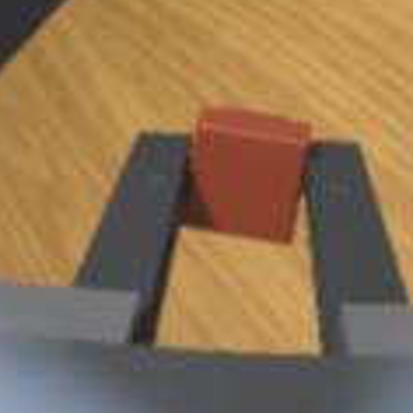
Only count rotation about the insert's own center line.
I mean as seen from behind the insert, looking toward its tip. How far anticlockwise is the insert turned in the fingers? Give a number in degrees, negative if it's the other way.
-6
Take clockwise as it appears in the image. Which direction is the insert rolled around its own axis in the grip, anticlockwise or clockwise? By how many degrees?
clockwise, 6 degrees
